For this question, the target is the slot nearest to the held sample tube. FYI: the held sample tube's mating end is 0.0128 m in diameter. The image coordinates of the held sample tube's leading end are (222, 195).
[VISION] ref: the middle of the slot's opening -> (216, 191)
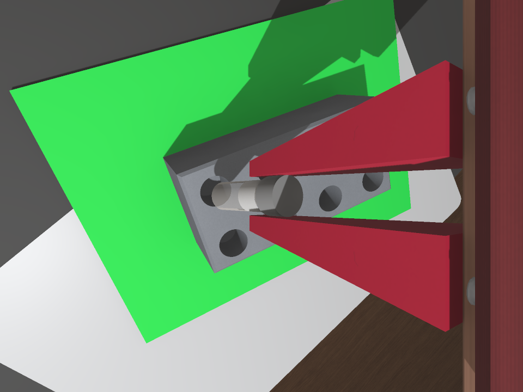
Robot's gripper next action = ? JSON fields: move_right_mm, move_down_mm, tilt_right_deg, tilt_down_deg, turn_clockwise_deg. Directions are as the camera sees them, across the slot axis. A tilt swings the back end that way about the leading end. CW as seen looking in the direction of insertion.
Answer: {"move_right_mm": 1.4, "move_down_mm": 2.5, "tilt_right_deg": -16, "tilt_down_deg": 14, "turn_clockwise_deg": 0}
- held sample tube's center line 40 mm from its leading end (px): (280, 195)
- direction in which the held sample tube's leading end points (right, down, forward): [-0.63, 0.00, 0.78]
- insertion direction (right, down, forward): [-0.40, -0.29, 0.87]
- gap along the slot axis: 15.6 mm
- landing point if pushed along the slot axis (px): (213, 186)
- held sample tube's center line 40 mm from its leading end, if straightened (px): (256, 227)
